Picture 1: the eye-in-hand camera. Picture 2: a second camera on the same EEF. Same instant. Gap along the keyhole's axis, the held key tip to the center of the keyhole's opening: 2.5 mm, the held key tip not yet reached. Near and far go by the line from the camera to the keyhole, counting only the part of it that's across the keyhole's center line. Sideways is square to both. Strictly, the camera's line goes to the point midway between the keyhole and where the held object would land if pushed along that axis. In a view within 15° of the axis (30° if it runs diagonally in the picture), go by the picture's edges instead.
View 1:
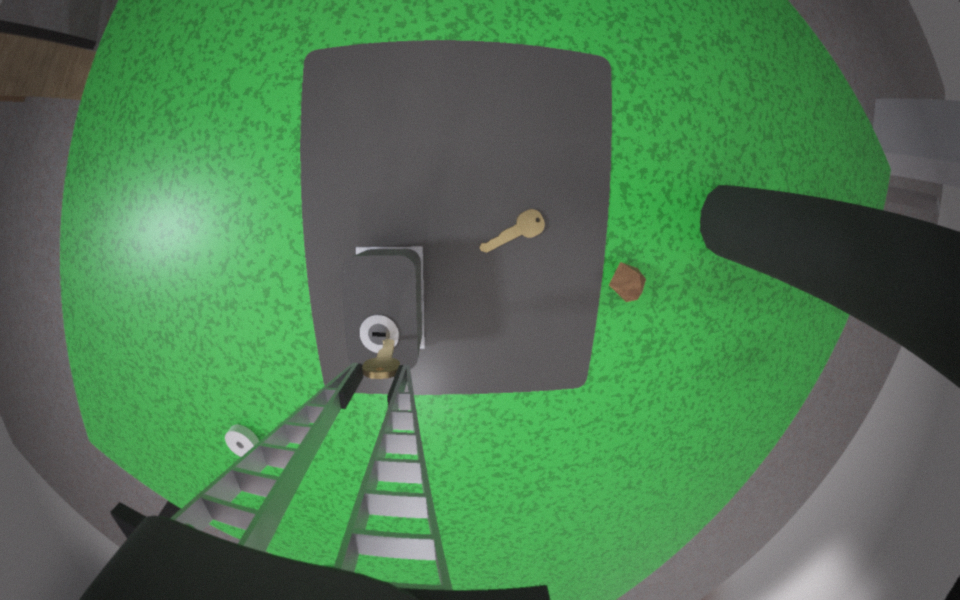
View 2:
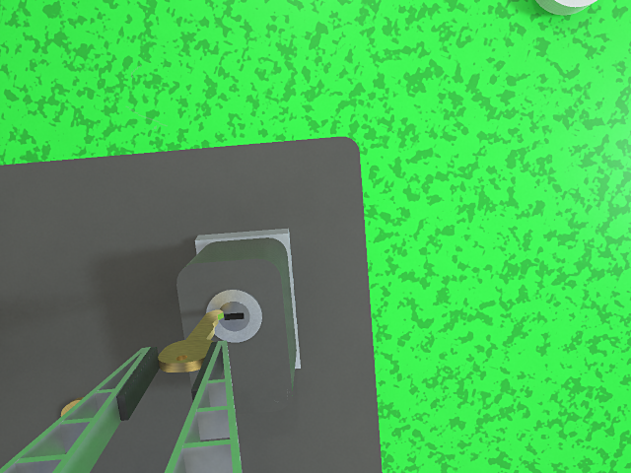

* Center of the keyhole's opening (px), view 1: [379, 334]
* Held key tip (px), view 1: [388, 340]
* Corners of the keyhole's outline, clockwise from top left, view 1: [371, 332], [385, 332], [386, 336], [372, 336]
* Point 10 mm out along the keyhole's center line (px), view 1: [376, 339]
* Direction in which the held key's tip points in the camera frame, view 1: [-0.13, -0.20, 0.97]
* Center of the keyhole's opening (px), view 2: [234, 316]
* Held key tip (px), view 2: [218, 312]
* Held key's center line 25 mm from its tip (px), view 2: [201, 336]
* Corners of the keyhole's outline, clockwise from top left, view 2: [223, 314], [243, 312], [244, 318], [224, 320]
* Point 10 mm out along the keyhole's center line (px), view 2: [230, 325]
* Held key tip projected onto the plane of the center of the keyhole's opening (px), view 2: [219, 310]
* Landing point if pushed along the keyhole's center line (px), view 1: [389, 339]

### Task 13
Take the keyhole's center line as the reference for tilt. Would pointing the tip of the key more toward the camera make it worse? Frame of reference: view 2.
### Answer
Yes

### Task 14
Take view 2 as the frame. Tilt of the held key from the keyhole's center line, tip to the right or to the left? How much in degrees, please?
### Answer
Right, 3°

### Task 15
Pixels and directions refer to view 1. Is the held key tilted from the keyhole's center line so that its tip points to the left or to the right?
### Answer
Left

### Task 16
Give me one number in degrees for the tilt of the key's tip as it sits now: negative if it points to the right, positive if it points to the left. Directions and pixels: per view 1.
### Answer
+3°
